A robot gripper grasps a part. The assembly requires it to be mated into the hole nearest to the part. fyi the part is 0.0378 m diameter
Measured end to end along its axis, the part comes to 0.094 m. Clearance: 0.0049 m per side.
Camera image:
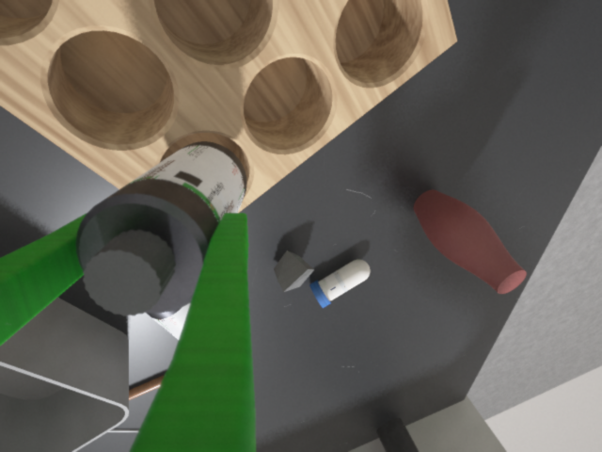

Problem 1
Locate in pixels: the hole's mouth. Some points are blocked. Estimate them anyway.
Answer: [206, 177]
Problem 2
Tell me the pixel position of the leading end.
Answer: [208, 179]
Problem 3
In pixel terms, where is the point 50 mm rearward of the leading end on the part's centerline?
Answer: [177, 217]
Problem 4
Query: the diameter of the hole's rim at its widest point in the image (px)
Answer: 93 px
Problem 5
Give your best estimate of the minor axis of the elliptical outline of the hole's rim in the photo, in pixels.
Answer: 79 px
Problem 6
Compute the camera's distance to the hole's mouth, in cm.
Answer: 19.8 cm
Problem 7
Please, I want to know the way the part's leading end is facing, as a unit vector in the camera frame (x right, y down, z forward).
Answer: [0.00, -0.38, 0.92]
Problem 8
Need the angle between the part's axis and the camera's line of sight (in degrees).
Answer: 21 degrees
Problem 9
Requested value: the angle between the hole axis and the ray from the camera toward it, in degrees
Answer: 32 degrees
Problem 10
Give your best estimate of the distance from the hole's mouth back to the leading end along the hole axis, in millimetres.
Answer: 13.5 mm
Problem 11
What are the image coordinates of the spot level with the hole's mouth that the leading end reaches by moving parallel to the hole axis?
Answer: [204, 166]
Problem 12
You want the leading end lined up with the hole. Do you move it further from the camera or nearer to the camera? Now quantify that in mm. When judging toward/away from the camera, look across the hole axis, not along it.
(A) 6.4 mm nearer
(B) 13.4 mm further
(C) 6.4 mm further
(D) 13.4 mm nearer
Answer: C
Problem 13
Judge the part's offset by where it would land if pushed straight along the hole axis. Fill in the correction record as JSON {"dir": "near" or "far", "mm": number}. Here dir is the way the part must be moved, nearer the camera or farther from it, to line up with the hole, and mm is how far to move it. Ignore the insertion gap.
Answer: {"dir": "far", "mm": 6.4}
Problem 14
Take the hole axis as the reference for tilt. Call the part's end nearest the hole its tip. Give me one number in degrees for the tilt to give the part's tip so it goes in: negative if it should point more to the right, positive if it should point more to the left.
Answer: +17°
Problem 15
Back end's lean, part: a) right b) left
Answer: b
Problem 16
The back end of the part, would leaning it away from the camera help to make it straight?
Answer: Yes
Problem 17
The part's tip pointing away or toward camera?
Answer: away
